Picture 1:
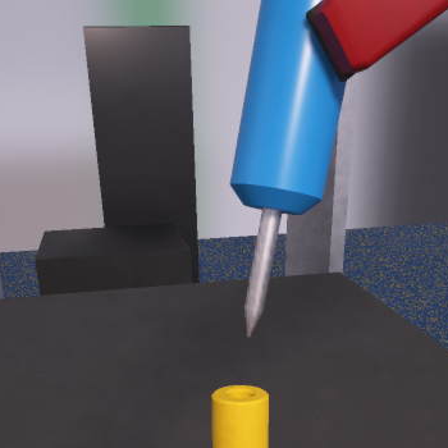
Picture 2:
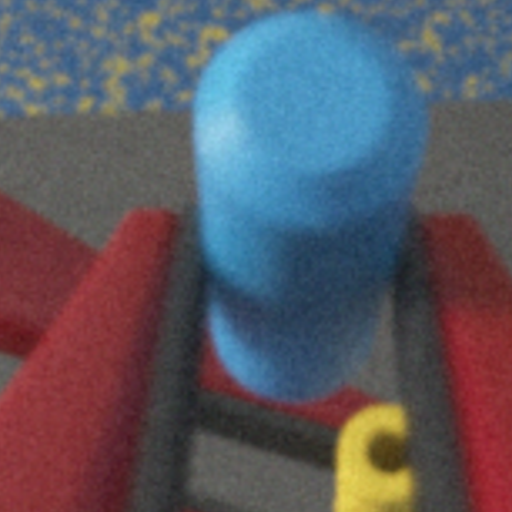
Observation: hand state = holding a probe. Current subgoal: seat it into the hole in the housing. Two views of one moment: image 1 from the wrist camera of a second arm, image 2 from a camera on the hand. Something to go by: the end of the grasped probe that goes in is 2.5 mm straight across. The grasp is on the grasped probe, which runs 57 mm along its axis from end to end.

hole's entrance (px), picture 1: [240, 393]
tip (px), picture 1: [248, 336]
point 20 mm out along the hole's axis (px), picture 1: [240, 254]
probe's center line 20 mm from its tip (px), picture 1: [279, 173]
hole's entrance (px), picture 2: [390, 451]
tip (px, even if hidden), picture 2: [288, 381]
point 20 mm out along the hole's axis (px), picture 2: [403, 346]
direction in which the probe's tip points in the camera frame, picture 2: [0.01, 0.45, 0.89]
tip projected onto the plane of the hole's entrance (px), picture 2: [289, 433]
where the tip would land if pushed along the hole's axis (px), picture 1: [248, 413]
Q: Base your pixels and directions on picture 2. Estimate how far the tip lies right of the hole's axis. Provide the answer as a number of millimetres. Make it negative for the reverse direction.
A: -8.6
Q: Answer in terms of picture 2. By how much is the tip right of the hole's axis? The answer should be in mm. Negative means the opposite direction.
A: -8.6
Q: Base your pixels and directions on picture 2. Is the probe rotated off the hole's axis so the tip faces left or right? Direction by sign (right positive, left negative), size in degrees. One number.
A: -2
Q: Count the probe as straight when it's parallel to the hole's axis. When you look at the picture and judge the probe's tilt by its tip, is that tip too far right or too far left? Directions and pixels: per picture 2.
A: The tip is too far left.
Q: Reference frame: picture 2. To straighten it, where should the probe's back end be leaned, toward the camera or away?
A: It should be leaned away from the camera.
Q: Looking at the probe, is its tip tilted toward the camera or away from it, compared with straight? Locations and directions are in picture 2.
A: away
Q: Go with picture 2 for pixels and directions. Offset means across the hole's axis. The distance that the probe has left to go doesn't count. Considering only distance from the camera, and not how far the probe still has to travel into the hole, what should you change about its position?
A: Move it closer to the camera
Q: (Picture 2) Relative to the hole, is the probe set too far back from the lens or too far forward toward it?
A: Too far back from the lens, 0.8 mm.
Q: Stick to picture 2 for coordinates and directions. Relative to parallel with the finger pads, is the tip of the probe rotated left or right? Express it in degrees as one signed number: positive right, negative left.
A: -1
